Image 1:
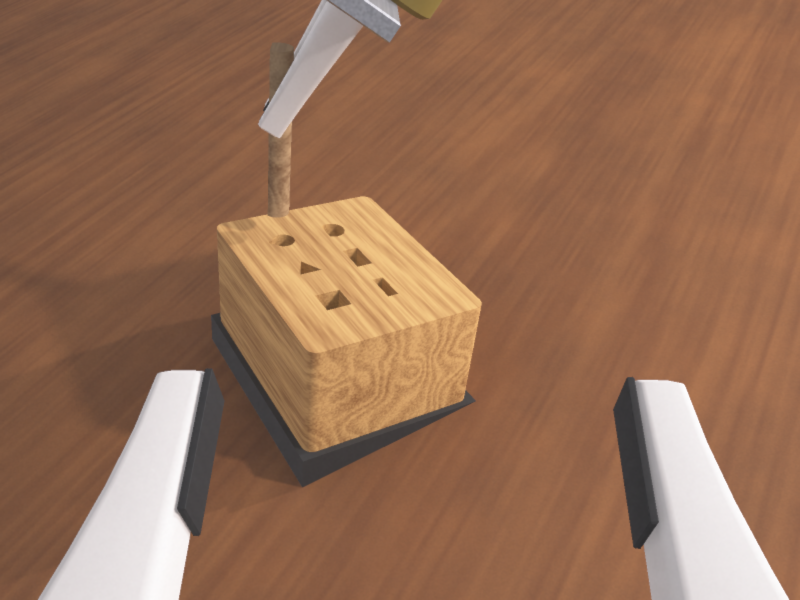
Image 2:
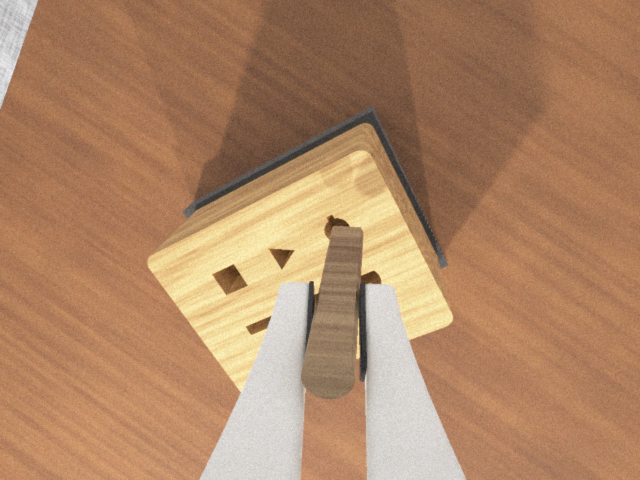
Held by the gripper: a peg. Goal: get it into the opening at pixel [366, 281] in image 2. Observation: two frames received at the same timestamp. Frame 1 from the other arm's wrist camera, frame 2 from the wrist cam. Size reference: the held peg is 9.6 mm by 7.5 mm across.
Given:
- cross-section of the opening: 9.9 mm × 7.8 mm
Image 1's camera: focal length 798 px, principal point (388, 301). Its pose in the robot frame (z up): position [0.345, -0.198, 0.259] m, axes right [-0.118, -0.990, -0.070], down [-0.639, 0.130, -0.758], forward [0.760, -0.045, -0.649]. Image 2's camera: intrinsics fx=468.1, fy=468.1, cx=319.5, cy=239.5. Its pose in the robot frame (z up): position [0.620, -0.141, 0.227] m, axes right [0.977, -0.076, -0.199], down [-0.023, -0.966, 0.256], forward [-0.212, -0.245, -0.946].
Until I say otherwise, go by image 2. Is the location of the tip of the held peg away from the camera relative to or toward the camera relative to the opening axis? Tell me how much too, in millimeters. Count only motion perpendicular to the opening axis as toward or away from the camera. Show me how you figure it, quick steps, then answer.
Image 2: tip at (347, 234), opening at (366, 281)
Image 1: tip at (276, 211), opening at (332, 230)
Let g be the gap along the axis, d the offset away from image 2's camera, and s the offset to the right in image 2
s ≈ -7.4 mm
In image 2 it looks -13.4 mm out along the axis: 0.49 g + 0.87 d + 0.04 s = -13.4
In image 1 it looks 5.8 mm out along the axis: 0.86 g - 0.03 d + 0.51 s = 5.8
Solving: g = 10.4 mm, d = -20.9 mm
Answer: toward, 20.9 mm
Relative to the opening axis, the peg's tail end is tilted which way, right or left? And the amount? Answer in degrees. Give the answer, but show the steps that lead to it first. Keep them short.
Tip at (347, 234)
50 mm back along its center line: (333, 338)
If it were straight, that would be at (331, 335)
The difference has a component of 2.0 px right
At about 5.05 px/mm, that's 2.0 / 5.05 = 0.4 mm
Its tail end leans asin(0.4 / 50) = 0° that way
Answer: 0°
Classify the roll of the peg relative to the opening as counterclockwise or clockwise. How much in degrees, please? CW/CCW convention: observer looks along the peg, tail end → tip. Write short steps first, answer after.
Across its tip, its midline runs from (331, 234) to (363, 235)
Matched to the opening, that would run from (332, 241) to (361, 228)
So it's rolled about 29° clockwise
Answer: clockwise, 29°
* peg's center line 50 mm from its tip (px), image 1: (278, 81)
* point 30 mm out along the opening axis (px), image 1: (335, 159)
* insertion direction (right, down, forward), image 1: [-0.09, 0.81, 0.58]
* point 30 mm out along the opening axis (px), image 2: (363, 335)
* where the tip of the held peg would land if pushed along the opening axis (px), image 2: (349, 221)
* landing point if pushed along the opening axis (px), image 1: (276, 234)
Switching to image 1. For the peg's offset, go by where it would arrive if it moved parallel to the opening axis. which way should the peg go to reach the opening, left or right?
right
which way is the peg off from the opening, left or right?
left
